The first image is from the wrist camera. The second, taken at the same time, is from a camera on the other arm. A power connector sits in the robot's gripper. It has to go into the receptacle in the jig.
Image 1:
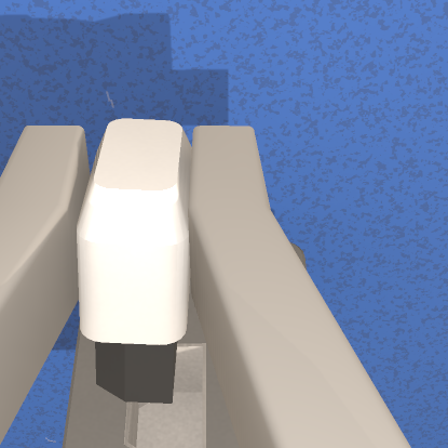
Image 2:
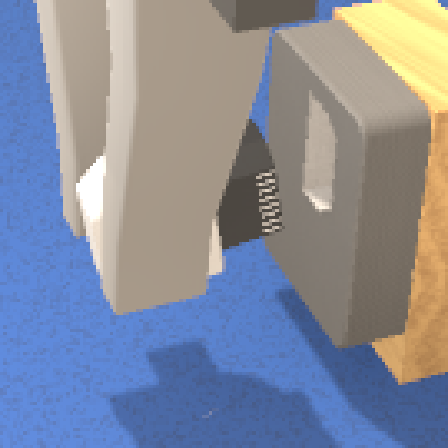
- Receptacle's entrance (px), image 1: (166, 400)
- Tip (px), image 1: (139, 352)
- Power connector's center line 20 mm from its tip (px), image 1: (140, 247)
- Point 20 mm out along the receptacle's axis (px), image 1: (160, 320)
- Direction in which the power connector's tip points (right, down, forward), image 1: [-0.05, 0.87, 0.49]
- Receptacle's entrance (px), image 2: (320, 159)
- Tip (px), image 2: (269, 181)
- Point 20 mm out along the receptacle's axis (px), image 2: (226, 178)
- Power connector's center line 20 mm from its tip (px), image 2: (171, 212)
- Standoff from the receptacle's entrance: 12.7 mm
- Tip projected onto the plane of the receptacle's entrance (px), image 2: (328, 168)
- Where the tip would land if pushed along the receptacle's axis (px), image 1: (144, 401)

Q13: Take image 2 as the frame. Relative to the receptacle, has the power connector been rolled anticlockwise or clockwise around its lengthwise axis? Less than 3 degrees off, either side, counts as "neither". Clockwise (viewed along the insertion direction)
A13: neither

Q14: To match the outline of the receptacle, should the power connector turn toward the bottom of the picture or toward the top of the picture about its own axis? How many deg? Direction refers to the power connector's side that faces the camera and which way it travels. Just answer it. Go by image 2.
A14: 2 degrees up

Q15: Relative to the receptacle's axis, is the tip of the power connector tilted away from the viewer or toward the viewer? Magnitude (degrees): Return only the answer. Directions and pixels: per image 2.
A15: 9 degrees toward

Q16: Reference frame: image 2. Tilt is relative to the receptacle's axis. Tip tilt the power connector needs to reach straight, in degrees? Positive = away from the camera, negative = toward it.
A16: +9°

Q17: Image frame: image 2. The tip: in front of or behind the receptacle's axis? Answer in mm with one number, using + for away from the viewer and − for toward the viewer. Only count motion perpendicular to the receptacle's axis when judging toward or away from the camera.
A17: -3.0

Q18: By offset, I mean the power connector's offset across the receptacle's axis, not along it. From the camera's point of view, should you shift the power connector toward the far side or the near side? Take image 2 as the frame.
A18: The far side

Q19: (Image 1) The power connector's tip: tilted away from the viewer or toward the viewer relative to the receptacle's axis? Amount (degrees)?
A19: 10 degrees toward

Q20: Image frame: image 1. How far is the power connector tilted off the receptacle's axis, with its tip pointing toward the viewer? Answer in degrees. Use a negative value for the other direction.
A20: 10
